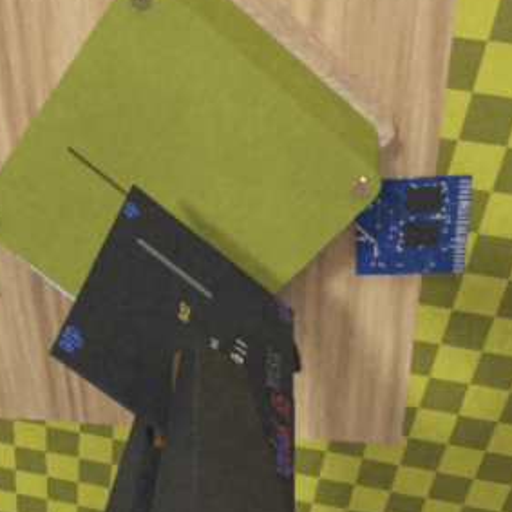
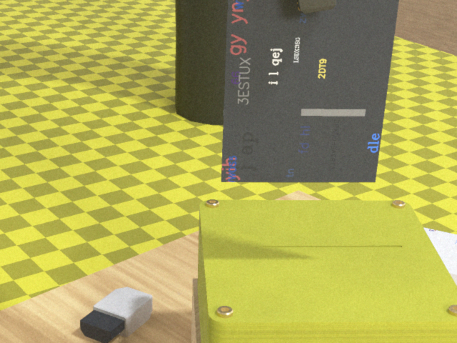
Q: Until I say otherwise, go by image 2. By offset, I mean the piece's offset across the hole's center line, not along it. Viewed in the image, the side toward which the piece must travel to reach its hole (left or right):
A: Right
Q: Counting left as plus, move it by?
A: -14.2 mm
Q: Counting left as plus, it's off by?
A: 14.2 mm
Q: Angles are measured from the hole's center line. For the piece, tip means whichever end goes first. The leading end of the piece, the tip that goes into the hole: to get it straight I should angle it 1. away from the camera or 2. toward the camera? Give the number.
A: 2
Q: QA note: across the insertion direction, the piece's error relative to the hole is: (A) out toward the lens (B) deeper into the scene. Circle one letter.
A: A
